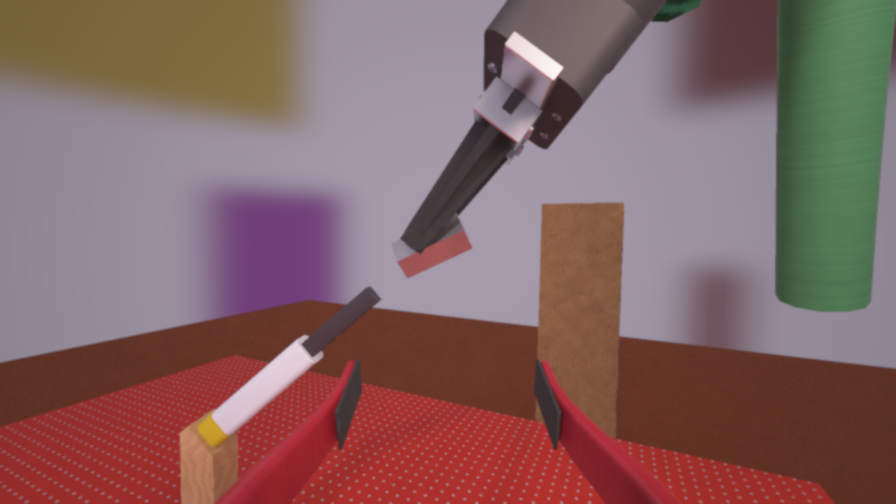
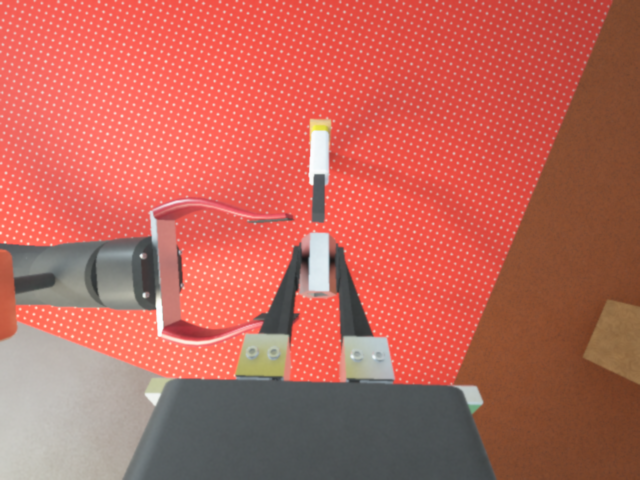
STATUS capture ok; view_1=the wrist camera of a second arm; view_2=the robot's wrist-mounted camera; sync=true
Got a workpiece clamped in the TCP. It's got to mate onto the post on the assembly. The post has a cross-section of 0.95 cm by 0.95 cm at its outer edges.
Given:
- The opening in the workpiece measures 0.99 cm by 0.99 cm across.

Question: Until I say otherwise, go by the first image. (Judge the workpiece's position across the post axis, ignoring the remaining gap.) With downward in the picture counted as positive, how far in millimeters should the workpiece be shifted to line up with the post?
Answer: +4 mm

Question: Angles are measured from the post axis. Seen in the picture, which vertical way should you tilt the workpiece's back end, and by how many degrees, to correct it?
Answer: Up, 15°
